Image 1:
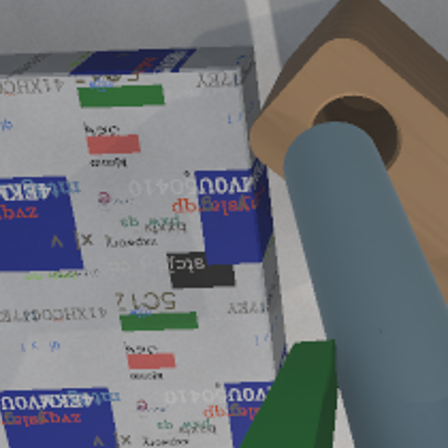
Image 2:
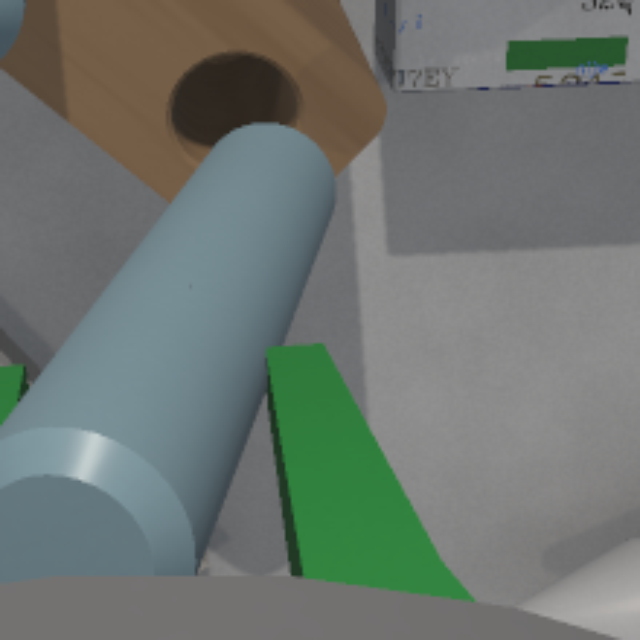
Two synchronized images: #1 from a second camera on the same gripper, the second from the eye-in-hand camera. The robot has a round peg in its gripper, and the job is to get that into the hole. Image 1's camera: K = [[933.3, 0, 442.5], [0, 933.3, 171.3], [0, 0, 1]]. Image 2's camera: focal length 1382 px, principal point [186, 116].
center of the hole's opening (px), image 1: [354, 138]
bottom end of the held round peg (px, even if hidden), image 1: [329, 158]
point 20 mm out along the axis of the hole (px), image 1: [344, 182]
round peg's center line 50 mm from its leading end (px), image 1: [402, 366]
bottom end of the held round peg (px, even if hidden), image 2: [270, 184]
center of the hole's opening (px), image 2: [235, 116]
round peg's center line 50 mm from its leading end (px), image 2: [169, 367]
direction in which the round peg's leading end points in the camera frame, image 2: [0.21, -0.24, 0.95]
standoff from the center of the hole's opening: 15.0 mm
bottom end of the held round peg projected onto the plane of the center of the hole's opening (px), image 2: [258, 131]
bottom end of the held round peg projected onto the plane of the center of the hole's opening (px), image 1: [337, 127]
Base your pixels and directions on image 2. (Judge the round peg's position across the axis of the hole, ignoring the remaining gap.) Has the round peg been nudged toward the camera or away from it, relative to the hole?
Away from it
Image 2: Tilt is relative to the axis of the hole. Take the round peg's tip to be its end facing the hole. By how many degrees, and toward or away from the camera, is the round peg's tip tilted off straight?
11.7 degrees, away from the camera.
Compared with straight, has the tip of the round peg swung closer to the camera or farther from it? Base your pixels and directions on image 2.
farther
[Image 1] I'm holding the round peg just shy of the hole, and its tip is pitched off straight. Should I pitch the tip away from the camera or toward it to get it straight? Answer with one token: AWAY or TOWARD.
AWAY
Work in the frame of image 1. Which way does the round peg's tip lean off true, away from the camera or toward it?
Toward
